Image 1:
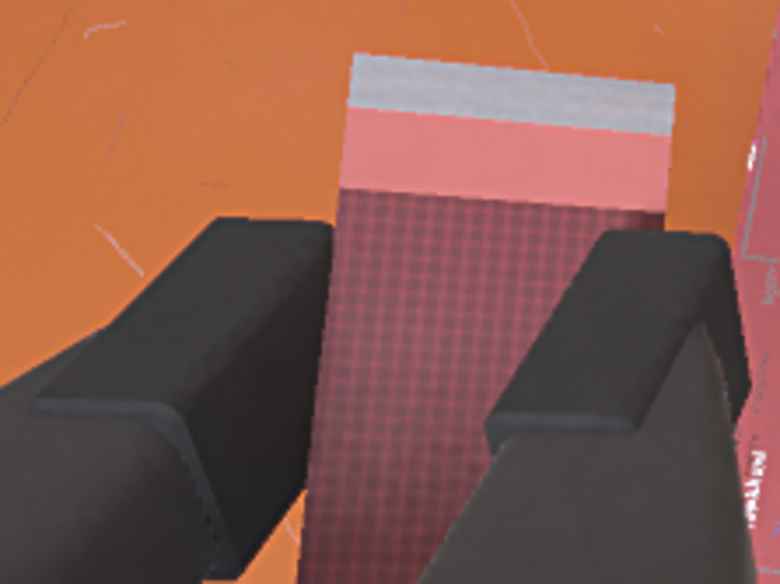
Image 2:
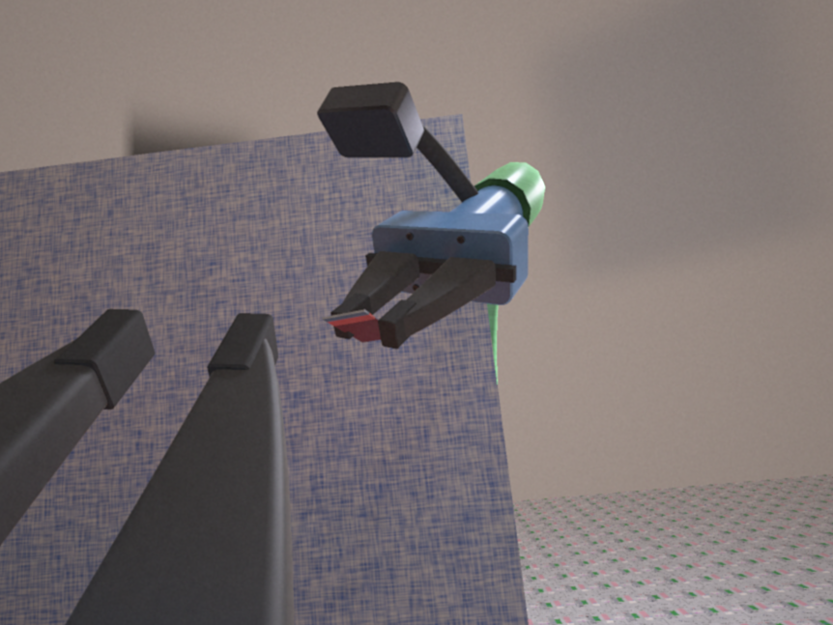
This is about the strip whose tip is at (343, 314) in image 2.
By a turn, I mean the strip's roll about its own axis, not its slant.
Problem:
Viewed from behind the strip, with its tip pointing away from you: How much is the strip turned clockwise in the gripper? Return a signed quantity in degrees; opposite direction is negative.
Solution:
18.3

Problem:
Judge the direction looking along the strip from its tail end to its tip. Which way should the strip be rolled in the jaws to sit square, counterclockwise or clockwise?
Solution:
Counterclockwise

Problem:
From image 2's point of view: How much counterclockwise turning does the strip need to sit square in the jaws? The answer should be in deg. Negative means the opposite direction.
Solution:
-18.3

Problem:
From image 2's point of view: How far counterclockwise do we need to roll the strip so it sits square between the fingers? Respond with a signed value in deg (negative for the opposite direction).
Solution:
-18.3
